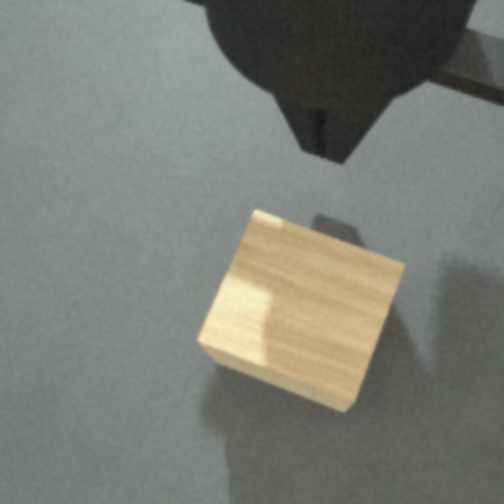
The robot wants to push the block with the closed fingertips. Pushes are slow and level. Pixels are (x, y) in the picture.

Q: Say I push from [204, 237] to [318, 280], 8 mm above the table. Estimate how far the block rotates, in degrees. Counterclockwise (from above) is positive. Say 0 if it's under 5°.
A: -45
